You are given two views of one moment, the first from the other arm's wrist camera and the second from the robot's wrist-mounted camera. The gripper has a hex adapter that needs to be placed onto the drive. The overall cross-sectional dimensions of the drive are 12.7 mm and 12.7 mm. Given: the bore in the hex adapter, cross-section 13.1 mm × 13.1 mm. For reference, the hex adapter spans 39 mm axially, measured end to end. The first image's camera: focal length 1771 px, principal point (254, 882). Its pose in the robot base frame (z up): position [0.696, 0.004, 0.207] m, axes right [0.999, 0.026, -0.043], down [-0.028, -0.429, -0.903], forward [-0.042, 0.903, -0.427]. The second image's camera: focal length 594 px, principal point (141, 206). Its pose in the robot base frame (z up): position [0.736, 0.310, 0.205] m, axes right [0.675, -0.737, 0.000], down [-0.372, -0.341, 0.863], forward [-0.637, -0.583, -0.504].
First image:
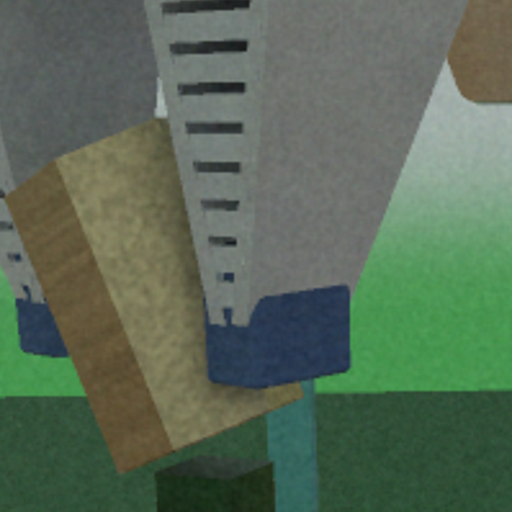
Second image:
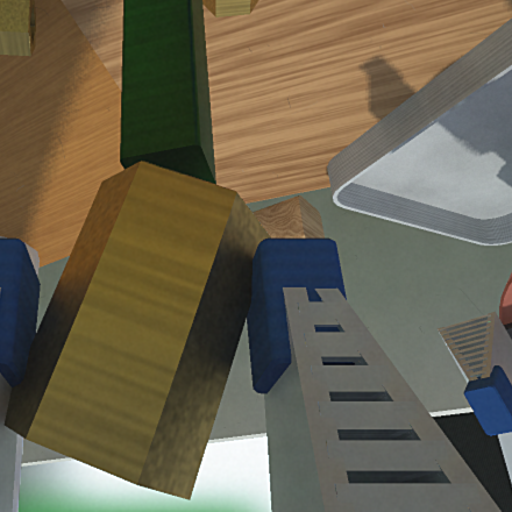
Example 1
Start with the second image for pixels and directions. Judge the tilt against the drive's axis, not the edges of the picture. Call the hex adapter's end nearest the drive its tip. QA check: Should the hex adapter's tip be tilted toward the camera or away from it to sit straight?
The tip should be tilted 7.4° away from the camera.

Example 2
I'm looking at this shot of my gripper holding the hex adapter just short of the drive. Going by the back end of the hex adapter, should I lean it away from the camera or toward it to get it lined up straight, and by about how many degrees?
Toward the camera, 7.4°

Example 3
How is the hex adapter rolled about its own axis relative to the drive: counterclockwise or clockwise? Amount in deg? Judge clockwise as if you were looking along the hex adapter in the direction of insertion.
17.9 deg clockwise

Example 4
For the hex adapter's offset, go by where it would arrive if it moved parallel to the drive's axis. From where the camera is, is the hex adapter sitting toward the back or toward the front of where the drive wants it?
back
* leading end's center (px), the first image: (212, 436)
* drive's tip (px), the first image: (214, 467)
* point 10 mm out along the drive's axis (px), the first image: (210, 394)
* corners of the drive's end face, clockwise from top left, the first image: (151, 473), (200, 454), (276, 461), (229, 480)
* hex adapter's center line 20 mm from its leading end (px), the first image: (155, 294)
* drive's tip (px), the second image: (169, 173)
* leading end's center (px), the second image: (185, 207)
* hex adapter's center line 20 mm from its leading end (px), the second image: (140, 328)
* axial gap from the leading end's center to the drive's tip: 0.005 m
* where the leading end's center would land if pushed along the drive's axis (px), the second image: (184, 180)
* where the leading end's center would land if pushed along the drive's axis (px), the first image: (214, 471)
